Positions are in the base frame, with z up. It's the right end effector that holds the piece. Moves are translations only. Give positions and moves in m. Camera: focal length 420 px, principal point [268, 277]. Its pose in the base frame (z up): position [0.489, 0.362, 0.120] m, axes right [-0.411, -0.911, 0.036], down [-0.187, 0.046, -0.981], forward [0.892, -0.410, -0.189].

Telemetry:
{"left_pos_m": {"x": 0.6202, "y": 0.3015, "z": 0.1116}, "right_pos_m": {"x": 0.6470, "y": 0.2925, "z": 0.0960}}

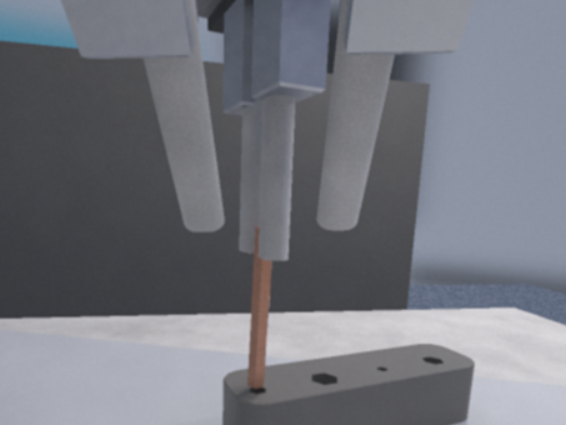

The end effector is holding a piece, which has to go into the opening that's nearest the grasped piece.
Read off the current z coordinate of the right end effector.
0.0960
